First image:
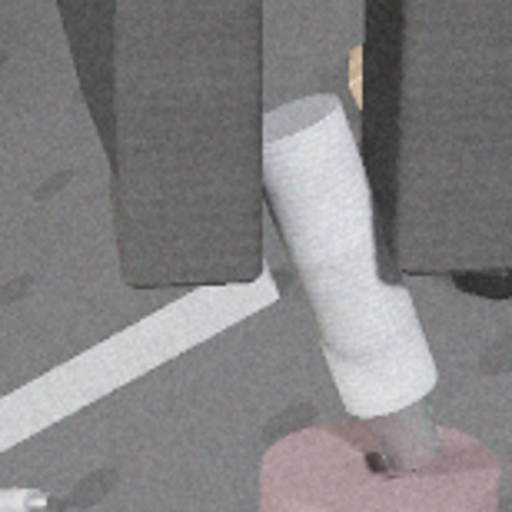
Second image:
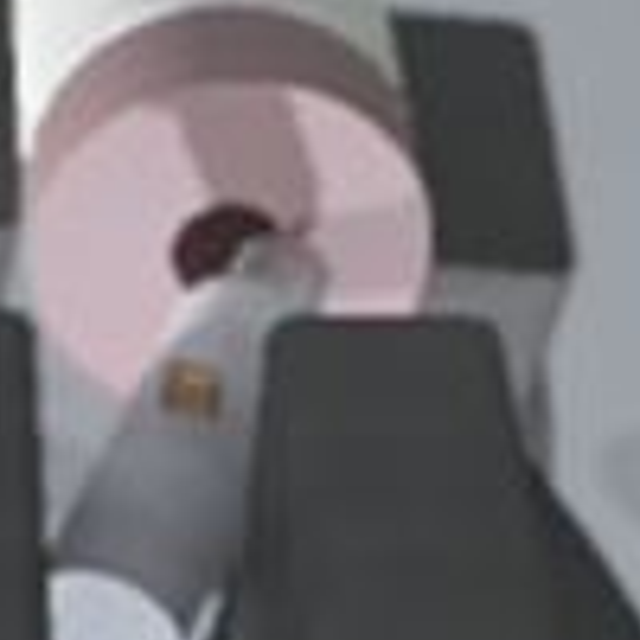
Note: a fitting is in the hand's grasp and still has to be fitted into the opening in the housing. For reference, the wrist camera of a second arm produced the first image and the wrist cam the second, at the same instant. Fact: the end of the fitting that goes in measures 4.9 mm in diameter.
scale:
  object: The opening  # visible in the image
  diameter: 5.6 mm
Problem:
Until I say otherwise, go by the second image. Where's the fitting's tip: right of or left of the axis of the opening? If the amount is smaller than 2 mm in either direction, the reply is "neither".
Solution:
Right

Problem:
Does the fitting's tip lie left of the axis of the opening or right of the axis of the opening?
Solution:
Right

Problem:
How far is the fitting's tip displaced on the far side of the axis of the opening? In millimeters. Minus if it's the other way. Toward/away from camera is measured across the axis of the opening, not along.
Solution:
1

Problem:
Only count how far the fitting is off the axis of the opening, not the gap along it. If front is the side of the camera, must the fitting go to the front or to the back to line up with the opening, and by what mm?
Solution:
To the front, 1 mm.

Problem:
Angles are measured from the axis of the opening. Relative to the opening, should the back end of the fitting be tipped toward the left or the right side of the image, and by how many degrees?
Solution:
Toward the right side, 20.6 degrees

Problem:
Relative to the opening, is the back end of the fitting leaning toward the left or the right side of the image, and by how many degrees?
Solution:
Toward the left side, 20.6 degrees
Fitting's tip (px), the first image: [415, 454]
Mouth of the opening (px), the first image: [380, 464]
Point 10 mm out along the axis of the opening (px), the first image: [383, 344]
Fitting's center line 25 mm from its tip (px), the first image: [306, 164]
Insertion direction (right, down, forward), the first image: [0.02, 0.85, 0.53]
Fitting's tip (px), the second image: [286, 276]
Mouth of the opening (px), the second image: [229, 253]
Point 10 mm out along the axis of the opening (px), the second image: [245, 378]
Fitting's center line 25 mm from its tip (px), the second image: [124, 594]
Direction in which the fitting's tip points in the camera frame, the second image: [0.34, -0.59, 0.73]
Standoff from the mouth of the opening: 1 mm
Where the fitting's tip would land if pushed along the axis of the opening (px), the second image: [284, 264]
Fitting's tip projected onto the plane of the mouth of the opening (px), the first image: [414, 465]
